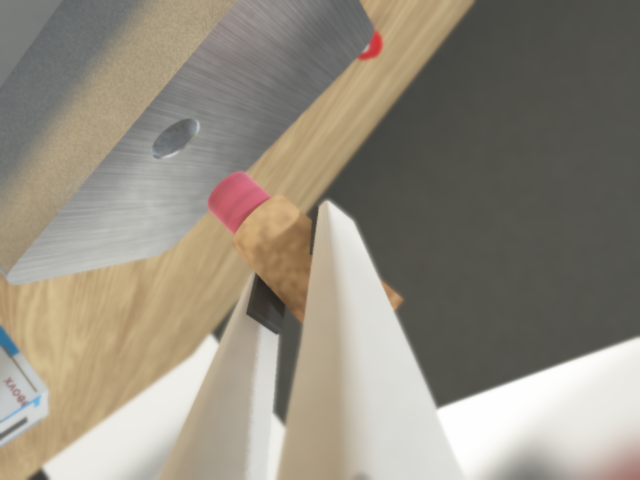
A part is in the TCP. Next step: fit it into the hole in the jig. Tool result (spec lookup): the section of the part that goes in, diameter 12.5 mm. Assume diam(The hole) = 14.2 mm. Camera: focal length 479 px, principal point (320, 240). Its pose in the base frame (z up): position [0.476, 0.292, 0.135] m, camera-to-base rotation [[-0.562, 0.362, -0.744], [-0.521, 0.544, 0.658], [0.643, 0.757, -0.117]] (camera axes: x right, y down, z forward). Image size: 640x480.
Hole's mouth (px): (176, 139)
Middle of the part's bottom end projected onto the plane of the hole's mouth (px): (166, 118)
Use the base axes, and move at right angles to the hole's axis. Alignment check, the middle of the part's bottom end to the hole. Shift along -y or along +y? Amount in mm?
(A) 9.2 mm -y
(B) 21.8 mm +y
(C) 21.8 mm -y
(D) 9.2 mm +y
D
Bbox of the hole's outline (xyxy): [153, 119, 198, 157]
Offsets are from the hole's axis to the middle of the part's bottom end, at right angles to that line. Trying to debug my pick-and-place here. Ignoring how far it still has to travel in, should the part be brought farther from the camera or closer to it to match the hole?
Farther
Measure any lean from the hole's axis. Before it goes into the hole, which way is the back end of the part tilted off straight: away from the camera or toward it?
The back end is tilted 4.6° toward the camera.
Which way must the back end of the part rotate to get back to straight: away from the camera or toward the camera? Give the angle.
Away from the camera, 4.6°
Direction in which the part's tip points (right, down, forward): [-0.71, -0.68, 0.19]
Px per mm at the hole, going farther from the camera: 1.8
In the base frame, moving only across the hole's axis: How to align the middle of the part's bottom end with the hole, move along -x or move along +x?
-x
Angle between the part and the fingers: 60.7 degrees
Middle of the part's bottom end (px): (226, 190)
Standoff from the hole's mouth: 23.4 mm
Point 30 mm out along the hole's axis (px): (246, 224)
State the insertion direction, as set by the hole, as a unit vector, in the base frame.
[0.00, 0.00, -1.00]
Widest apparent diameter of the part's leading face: 50 px
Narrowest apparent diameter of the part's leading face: 20 px
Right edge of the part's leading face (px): (244, 173)
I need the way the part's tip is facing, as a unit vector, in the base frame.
[0.02, 0.13, -0.99]
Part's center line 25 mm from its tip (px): (300, 262)
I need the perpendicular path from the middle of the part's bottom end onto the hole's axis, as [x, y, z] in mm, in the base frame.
[-6.6, 9.2, 0.0]
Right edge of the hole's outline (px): (197, 122)
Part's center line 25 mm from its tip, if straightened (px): (293, 271)
